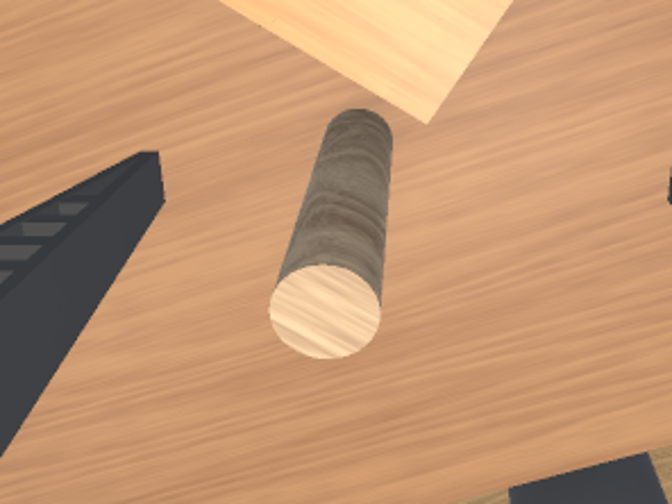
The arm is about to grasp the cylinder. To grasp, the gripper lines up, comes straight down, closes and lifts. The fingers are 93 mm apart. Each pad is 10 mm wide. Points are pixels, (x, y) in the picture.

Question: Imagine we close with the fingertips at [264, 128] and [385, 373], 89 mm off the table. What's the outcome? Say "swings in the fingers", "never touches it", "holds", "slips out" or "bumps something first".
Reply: holds
